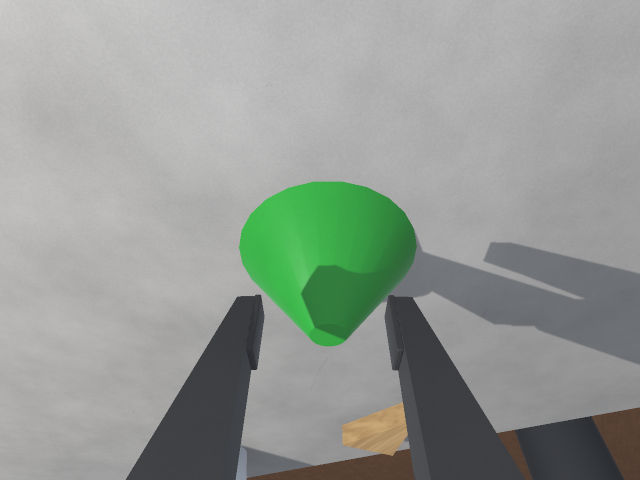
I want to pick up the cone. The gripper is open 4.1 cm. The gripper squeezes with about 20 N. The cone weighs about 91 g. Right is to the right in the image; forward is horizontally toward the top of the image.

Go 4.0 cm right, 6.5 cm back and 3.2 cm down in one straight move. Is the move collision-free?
No
